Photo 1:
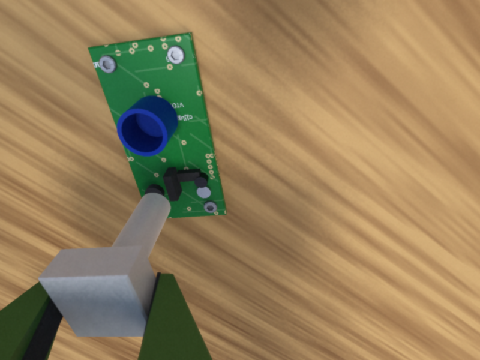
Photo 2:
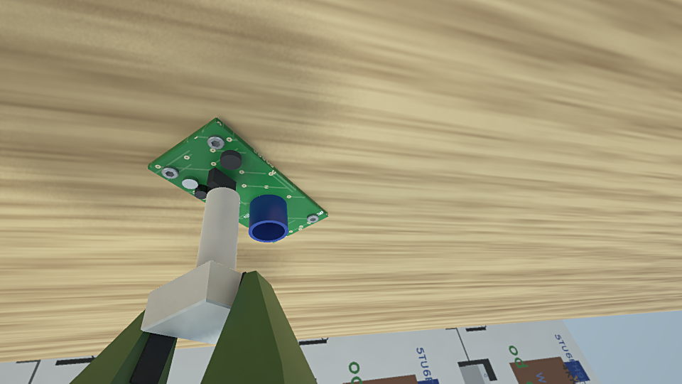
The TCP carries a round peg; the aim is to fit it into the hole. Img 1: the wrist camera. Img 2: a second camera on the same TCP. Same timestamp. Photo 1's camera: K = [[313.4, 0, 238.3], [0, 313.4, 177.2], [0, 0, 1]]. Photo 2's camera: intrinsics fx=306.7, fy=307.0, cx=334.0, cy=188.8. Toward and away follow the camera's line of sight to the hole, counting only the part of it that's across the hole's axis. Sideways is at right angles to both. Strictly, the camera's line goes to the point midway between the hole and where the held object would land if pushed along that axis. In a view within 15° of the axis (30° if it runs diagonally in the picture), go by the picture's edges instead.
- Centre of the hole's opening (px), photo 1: [142, 133]
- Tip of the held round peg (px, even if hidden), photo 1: [156, 204]
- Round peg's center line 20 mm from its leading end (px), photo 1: [135, 243]
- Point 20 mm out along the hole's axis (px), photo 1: [115, 164]
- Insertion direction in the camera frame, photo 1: [0.08, -0.52, 0.85]
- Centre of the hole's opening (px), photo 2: [268, 231]
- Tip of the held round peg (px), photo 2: [223, 196]
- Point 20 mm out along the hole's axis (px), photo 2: [268, 277]
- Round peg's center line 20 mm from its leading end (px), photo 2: [218, 246]
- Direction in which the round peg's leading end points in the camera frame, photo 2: [-0.16, -0.74, 0.65]
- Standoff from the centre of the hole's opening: 0.2 mm
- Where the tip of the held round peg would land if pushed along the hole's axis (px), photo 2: [223, 196]
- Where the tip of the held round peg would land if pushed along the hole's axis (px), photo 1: [156, 204]

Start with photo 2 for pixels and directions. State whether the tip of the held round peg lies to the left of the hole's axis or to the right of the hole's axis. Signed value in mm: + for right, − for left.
-16.9

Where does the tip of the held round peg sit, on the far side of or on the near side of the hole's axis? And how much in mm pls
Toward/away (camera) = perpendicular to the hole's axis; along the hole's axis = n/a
21.5 mm to the near side

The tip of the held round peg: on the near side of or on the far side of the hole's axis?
Near side

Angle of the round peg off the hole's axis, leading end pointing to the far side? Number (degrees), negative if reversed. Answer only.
0

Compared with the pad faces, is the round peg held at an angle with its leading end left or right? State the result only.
Left
